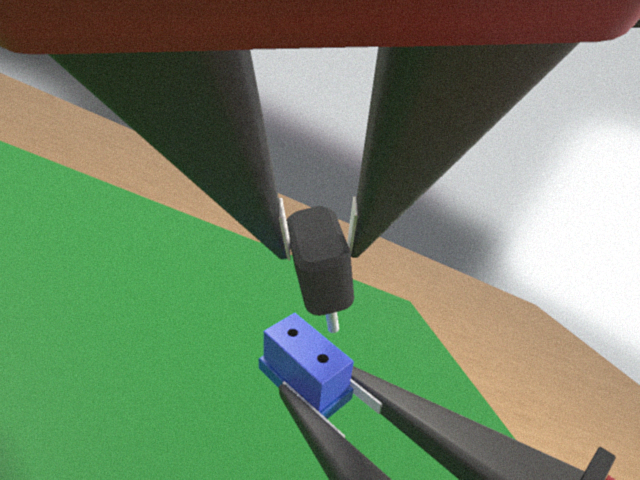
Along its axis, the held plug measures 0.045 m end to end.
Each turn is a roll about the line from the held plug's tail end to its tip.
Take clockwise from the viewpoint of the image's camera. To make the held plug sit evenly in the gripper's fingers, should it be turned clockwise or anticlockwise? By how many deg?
clockwise, 12.0°

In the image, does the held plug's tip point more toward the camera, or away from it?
away

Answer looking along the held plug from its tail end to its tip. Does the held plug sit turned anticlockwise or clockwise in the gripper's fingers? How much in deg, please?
anticlockwise, 12.0°

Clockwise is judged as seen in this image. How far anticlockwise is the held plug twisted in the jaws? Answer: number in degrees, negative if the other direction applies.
12.0
